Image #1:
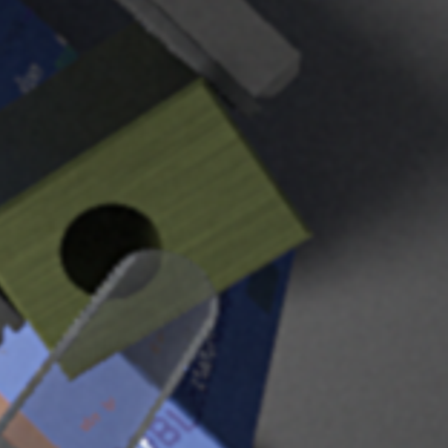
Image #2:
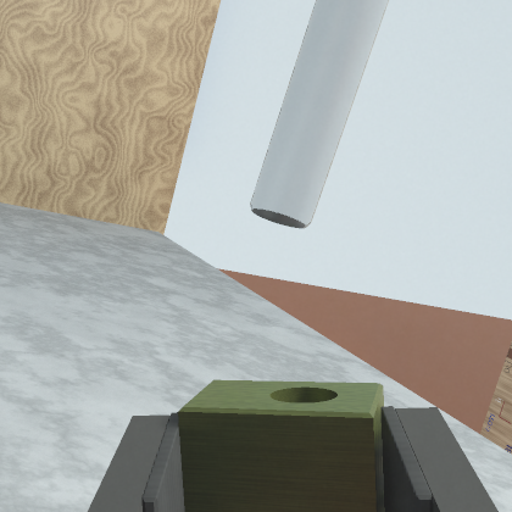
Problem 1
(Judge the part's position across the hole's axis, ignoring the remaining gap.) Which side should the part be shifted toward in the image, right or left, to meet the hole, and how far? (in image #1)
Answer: Left, 2 mm
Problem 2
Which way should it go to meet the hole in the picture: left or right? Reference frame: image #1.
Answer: Left
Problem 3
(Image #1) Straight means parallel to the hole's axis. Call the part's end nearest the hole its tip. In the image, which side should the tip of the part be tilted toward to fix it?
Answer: Left
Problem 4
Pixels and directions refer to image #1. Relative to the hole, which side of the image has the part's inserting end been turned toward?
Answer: Right
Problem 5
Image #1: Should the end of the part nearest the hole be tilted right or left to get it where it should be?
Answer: left
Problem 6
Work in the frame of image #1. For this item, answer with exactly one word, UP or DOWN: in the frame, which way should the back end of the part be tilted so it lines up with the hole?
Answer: UP
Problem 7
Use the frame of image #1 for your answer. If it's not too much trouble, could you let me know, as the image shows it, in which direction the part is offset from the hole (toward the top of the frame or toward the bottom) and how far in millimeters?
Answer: Toward the top of the frame, 2 mm
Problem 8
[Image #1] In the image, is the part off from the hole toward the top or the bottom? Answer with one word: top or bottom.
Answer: top
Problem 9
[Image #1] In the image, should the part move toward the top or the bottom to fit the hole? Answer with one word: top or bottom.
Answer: bottom
